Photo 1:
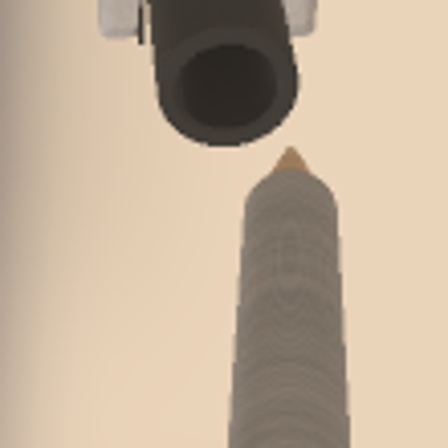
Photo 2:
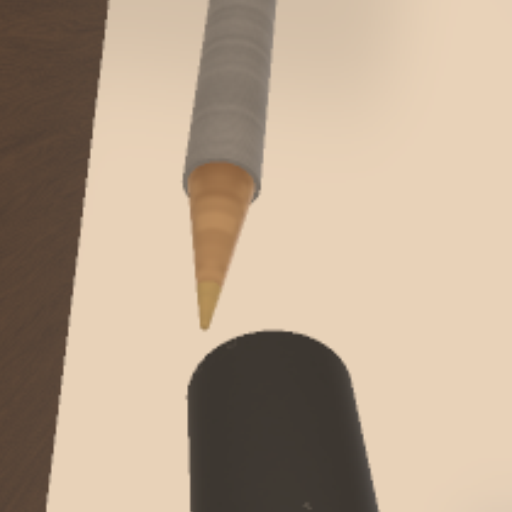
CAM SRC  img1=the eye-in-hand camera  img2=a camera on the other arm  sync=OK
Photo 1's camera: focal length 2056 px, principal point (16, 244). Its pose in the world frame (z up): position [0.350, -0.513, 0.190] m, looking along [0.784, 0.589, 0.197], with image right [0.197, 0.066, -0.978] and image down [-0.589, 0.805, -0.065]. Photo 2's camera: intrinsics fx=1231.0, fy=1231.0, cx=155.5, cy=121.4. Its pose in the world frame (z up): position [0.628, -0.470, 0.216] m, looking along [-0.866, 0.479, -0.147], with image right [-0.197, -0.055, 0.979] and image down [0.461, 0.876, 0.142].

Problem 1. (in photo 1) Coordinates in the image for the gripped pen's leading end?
(291, 149)
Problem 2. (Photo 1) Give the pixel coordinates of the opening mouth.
(228, 89)
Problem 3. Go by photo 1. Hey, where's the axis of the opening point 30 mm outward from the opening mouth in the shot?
(254, 255)
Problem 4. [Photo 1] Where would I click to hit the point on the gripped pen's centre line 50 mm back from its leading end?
(289, 339)
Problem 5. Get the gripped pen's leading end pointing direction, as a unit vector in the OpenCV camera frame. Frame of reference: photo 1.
[0.13, -0.35, 0.93]
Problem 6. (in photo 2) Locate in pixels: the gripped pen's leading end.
(204, 327)
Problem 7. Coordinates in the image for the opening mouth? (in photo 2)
(269, 393)
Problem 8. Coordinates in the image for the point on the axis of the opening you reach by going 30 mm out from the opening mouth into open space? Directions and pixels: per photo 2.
(248, 217)
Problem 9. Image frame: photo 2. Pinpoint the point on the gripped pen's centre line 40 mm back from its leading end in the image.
(235, 66)
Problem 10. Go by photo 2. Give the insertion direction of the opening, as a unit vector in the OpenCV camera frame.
[0.00, 0.48, -0.88]
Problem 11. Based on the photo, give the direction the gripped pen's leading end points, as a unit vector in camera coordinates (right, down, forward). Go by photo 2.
[-0.12, 0.69, -0.71]
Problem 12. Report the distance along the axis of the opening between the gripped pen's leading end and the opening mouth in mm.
10.7 mm
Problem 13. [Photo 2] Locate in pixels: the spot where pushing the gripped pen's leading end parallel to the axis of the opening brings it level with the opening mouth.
(208, 399)
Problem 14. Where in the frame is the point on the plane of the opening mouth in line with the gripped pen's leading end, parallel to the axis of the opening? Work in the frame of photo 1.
(280, 95)
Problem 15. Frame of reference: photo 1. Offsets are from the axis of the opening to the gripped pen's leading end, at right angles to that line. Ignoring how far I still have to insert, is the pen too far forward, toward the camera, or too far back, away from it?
It's too far back.
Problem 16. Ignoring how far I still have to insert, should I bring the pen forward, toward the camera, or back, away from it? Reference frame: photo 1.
I should bring it forward.
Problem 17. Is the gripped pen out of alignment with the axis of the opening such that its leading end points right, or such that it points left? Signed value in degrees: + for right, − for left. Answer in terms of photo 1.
4
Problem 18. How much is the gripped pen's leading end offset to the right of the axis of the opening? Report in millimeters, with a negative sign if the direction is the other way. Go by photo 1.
5.4
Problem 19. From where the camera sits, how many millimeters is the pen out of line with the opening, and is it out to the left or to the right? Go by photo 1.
5.4 mm, to the right
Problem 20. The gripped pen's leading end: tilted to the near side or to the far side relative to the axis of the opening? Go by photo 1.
far side
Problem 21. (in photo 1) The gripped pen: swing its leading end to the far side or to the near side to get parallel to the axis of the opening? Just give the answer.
near side
